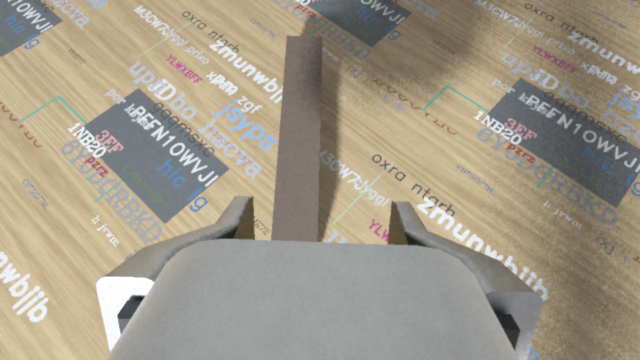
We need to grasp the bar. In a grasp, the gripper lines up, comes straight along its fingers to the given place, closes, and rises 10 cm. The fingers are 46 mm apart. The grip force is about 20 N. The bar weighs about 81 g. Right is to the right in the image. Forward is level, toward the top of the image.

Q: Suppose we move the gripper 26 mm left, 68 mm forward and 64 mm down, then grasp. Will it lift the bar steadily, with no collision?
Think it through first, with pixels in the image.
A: Open fingertips: (231, 150) and (314, 153)
Their height above the table: 26 mm
Way in: a finger hits the bar at (319, 179).
Answer: No.
